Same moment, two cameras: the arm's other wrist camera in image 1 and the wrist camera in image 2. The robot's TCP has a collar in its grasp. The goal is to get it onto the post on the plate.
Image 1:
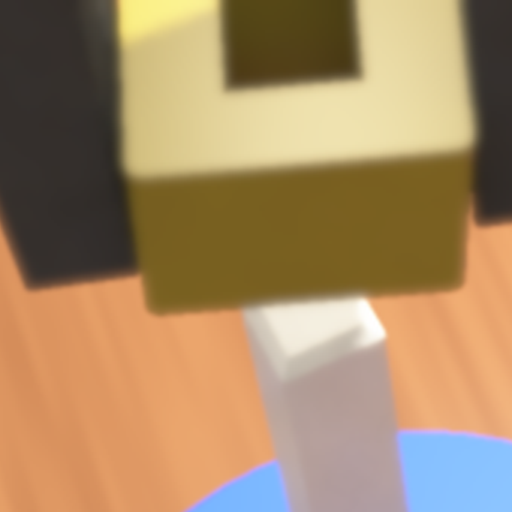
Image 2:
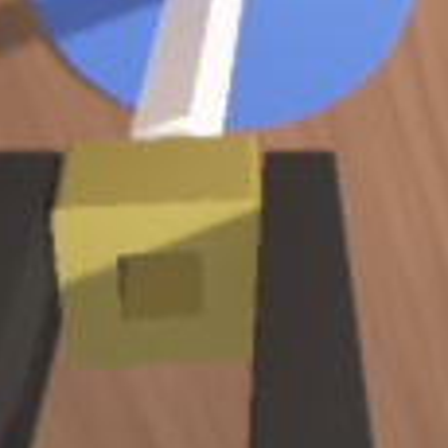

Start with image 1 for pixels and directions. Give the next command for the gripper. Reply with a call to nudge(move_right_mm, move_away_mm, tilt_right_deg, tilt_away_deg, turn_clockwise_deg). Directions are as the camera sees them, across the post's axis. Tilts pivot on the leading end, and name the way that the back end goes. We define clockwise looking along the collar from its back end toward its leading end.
nudge(-0.6, -0.5, -6, -1, -20)
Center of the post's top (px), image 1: (309, 310)
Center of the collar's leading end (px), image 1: (296, 185)
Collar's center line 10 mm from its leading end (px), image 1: (290, 46)
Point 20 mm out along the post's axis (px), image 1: (263, 65)
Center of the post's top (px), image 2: (171, 155)
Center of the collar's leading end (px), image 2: (164, 213)
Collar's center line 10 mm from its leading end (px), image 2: (161, 280)
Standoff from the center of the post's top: 10 mm
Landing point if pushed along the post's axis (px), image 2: (177, 151)
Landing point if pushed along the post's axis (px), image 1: (318, 302)
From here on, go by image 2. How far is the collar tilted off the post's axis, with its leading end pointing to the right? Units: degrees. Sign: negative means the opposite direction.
-5
